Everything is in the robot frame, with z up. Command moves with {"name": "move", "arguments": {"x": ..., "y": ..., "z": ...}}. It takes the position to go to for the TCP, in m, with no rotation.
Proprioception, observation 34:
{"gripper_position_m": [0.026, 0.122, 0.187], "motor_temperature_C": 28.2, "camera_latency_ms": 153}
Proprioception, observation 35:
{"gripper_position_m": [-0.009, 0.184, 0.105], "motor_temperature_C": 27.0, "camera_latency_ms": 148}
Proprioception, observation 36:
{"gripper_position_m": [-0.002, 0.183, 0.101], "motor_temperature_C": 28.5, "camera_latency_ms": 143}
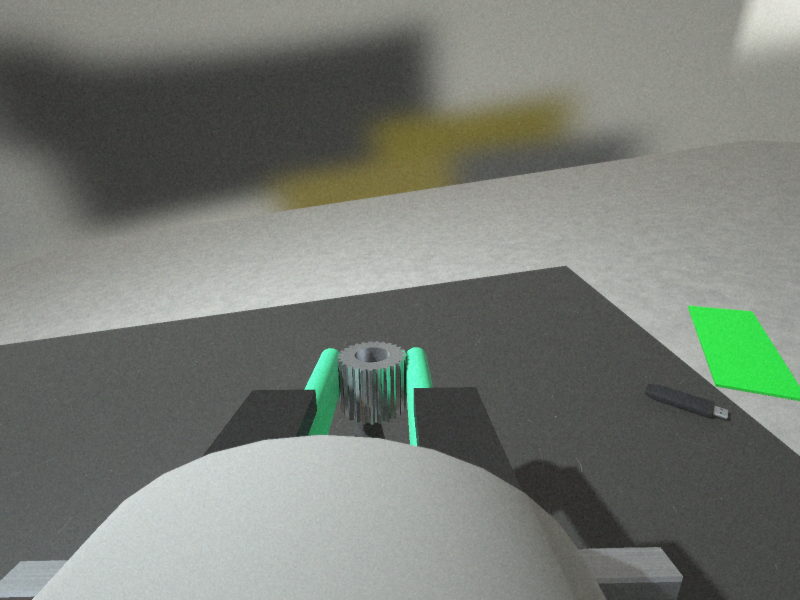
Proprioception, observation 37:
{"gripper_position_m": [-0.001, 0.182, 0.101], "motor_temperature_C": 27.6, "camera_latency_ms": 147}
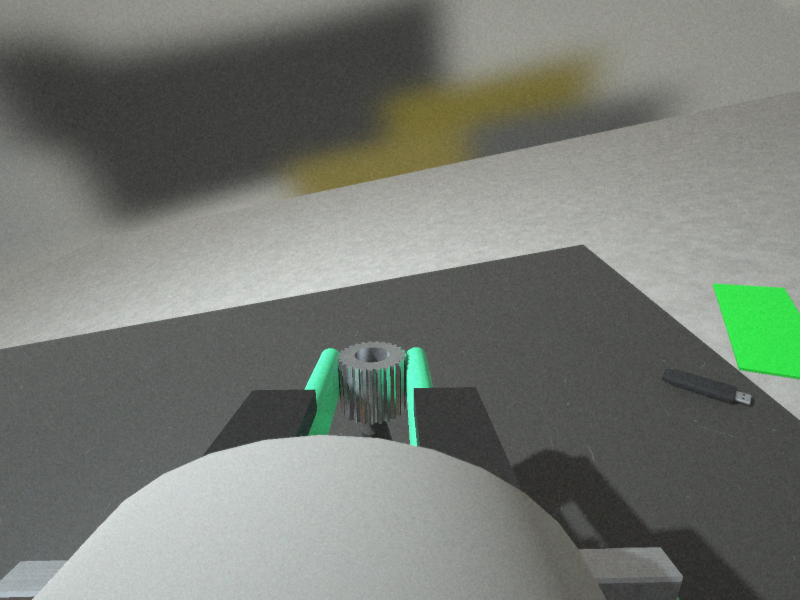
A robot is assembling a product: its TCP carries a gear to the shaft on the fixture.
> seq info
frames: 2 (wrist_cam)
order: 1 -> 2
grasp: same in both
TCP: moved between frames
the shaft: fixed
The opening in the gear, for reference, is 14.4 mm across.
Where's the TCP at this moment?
[-0.001, 0.182, 0.101]

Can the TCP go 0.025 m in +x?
{"name": "move", "arguments": {"x": 0.024, "y": 0.182, "z": 0.101}}

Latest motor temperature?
27.6 C
